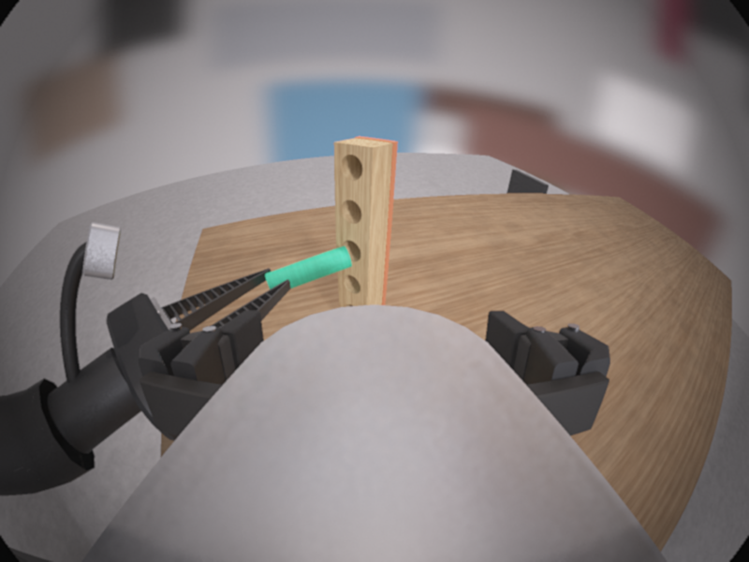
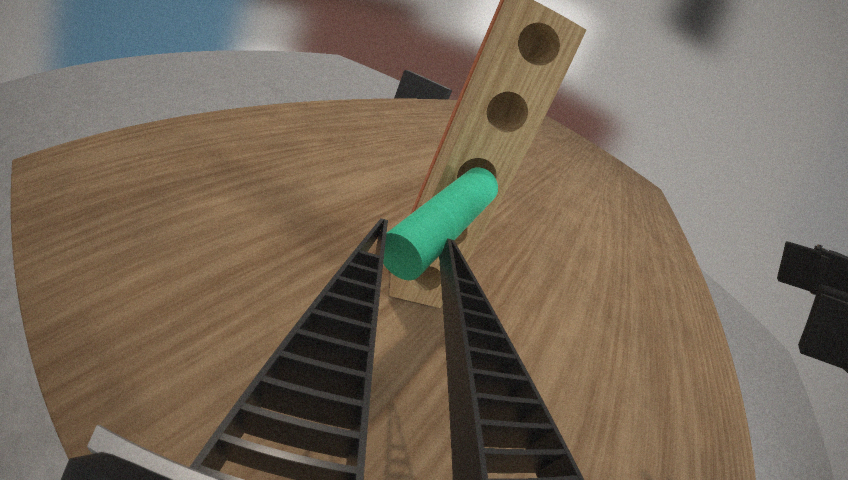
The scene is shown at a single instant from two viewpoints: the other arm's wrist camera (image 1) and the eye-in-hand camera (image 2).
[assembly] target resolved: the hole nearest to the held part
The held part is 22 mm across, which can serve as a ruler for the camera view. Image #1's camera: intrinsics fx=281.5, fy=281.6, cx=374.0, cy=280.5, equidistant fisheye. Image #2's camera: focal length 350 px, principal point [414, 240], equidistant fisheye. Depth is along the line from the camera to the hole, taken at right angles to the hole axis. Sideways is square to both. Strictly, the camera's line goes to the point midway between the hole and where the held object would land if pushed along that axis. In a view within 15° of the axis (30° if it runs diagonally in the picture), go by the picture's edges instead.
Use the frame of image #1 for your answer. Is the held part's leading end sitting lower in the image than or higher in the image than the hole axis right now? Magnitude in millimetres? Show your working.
Tip at [347, 256], hole at [351, 251]
Gap along the axis ≈ 7.9 mm
Pushed straight in, it lands at [352, 252]
Its miss has a component of 2.2 px down in the image
Scale that way ≈ 1.0 px/mm
Offset = 2.2 / 1.0 = 2.2 mm
=> Lower, 2.2 mm
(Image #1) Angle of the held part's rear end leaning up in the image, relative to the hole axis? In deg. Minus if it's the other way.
15
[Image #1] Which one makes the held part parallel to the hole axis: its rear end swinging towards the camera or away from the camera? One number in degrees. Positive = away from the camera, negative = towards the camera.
-30
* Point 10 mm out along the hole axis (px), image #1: [345, 255]
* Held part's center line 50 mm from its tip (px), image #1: [299, 273]
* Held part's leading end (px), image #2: [480, 185]
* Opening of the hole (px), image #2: [476, 176]
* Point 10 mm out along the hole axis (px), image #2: [479, 184]
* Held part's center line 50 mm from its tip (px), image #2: [437, 223]
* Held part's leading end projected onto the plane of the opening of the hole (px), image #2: [478, 179]
